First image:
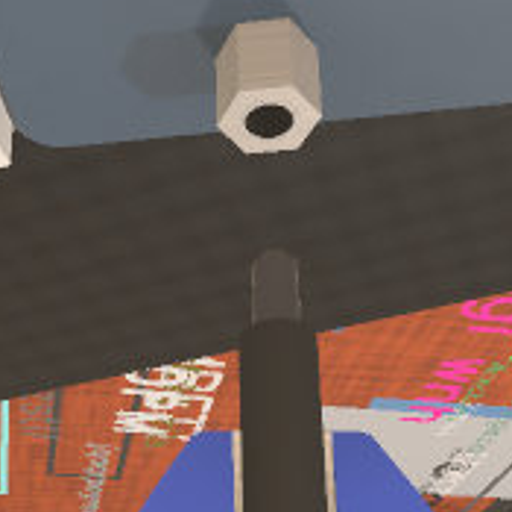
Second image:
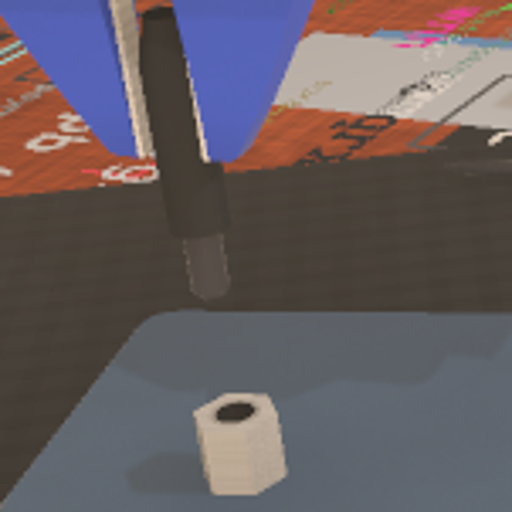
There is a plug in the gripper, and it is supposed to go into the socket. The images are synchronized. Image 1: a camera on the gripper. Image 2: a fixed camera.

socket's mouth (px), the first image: [269, 121]
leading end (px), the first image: [274, 260]
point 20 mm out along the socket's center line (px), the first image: [274, 253]
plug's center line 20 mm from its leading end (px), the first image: [280, 408]
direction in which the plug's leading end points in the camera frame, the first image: [0.00, -0.92, 0.39]
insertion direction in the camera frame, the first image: [0.00, -0.92, 0.39]
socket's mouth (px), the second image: [235, 412]
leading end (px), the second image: [211, 293]
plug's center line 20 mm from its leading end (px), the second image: [190, 168]
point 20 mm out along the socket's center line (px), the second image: [214, 294]
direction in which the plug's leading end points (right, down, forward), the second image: [0.08, 0.89, 0.45]
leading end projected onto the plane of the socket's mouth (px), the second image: [232, 414]
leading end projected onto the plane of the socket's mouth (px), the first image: [268, 125]

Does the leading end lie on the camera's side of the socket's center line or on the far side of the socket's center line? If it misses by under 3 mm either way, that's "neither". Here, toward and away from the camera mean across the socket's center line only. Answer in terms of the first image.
neither

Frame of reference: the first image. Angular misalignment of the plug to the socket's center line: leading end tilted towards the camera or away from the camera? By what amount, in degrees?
0°

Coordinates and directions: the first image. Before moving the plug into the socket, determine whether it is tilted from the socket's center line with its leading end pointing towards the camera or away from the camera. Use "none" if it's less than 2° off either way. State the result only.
none

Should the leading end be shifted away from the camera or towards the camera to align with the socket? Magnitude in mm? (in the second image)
0.6 mm away
